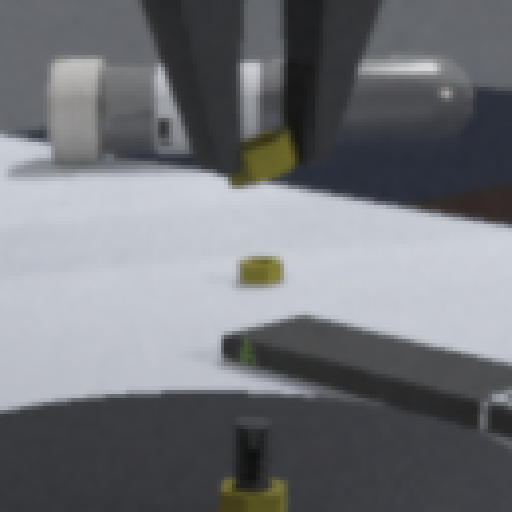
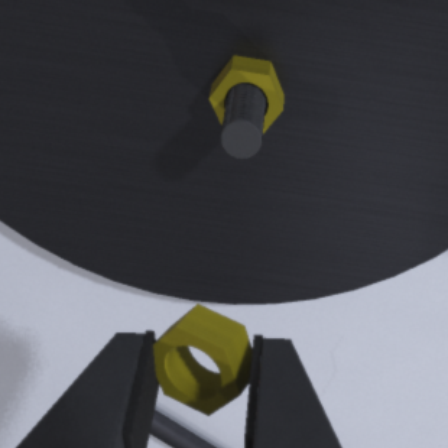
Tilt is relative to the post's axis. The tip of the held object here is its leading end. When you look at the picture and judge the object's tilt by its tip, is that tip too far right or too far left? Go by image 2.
The tip is too far right.
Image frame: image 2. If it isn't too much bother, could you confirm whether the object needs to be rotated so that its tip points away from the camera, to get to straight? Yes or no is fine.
No
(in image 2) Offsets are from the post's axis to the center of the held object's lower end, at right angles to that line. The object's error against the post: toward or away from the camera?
Away
